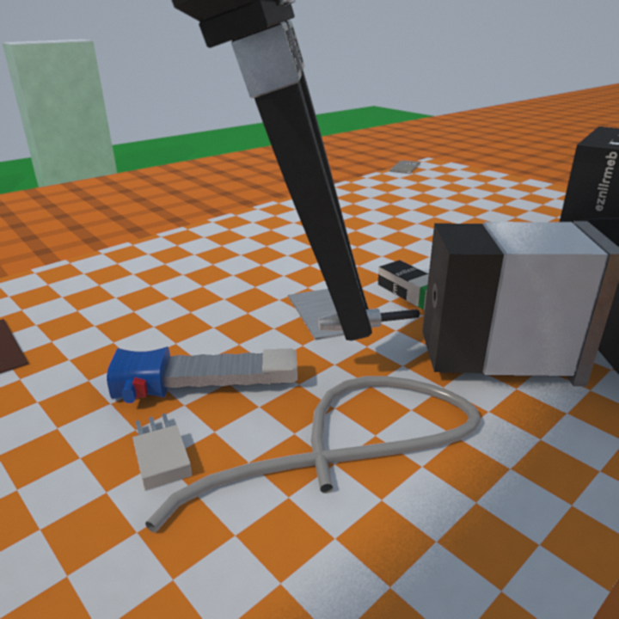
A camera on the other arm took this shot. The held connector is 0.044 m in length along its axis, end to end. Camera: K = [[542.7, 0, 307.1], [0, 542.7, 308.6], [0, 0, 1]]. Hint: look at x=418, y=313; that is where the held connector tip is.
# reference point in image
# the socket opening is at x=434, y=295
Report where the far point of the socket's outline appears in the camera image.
x=433, y=295
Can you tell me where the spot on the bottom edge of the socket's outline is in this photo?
x=434, y=301
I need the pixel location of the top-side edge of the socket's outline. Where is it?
x=434, y=290
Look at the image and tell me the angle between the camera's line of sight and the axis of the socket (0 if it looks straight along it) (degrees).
78.7
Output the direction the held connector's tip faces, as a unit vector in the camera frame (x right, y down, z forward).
[0.99, -0.10, 0.13]
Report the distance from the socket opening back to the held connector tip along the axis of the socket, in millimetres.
6.1
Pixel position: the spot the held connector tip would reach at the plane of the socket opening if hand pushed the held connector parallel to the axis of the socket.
x=433, y=313
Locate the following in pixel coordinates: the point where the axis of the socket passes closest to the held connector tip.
x=420, y=295
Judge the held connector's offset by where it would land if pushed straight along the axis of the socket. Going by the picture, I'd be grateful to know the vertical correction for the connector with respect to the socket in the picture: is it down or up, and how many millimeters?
Up, 7.7 mm
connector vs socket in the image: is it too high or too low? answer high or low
low
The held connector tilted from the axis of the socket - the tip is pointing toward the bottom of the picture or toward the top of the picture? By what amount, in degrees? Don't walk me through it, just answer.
6.1 degrees up
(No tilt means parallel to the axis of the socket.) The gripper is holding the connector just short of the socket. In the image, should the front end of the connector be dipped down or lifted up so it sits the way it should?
down
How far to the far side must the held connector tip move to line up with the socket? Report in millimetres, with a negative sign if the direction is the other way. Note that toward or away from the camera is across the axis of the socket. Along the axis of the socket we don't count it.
-3.6
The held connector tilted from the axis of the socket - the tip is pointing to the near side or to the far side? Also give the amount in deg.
9.3 degrees to the far side
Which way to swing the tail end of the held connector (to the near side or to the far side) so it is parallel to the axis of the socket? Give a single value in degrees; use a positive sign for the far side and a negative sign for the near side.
9.3
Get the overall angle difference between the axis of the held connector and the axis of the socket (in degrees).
11.1
